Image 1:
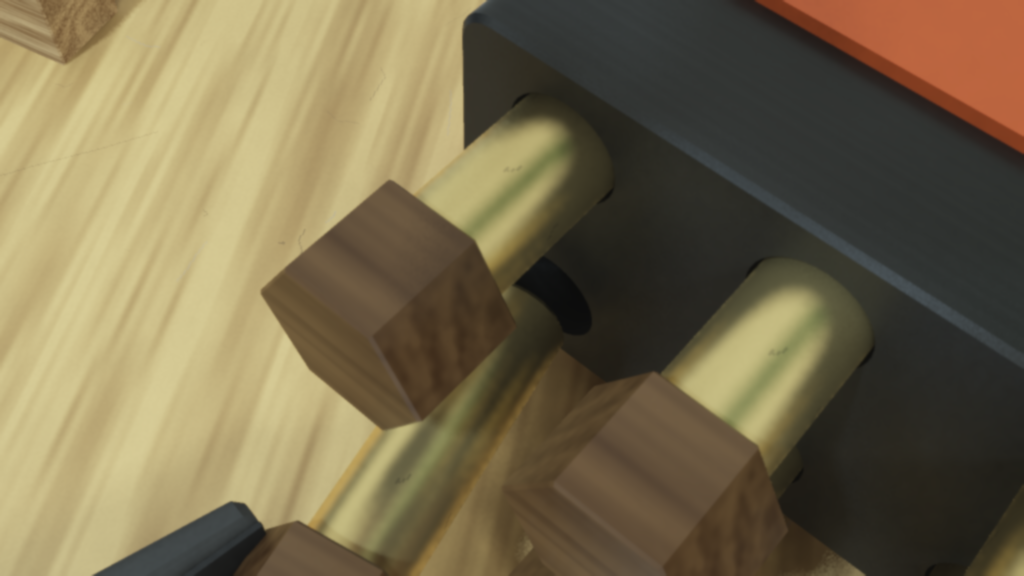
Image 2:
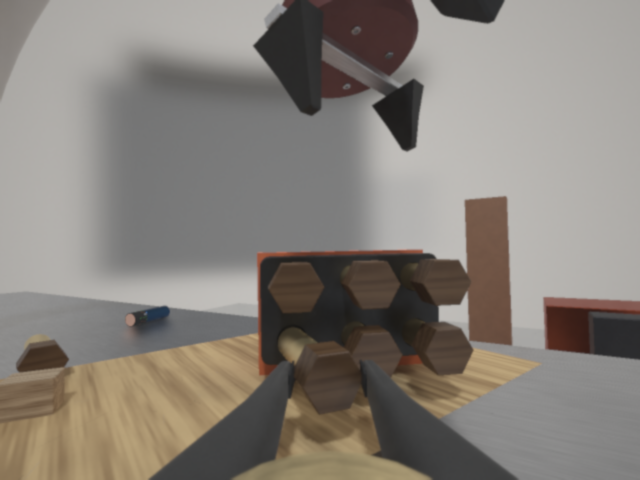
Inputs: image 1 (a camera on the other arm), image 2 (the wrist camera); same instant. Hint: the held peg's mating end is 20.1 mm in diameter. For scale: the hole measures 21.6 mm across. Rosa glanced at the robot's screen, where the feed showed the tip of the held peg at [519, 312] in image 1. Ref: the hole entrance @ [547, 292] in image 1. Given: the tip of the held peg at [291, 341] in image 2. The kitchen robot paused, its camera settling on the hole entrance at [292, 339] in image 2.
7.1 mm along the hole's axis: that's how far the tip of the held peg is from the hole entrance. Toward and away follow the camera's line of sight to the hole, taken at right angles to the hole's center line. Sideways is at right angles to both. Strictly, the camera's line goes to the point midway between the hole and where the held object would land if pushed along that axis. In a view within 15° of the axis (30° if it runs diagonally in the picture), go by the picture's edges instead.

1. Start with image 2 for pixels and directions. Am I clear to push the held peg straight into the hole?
Not yet. Tilt the held peg's back end 11° to the left, pivoting on its tip. Move the held peg 0.9 mm to the right. Then guide it straight in.
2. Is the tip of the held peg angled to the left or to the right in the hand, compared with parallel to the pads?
Left
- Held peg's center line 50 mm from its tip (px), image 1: [374, 533]
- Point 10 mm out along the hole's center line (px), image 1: [513, 326]
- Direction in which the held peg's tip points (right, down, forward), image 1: [0.49, -0.73, 0.48]
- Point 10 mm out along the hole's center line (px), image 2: [293, 343]
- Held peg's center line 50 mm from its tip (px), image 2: [315, 364]
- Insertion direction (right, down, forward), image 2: [-0.15, 0.03, 0.99]
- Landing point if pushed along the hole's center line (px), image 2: [290, 339]
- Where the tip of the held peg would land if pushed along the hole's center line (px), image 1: [544, 288]
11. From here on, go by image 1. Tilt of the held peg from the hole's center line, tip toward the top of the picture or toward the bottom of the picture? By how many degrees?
Up, 11°
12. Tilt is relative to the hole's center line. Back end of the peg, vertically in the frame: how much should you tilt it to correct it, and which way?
11°, up
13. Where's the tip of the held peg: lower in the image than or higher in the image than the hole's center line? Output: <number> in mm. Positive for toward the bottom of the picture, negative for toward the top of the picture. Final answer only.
-1.0
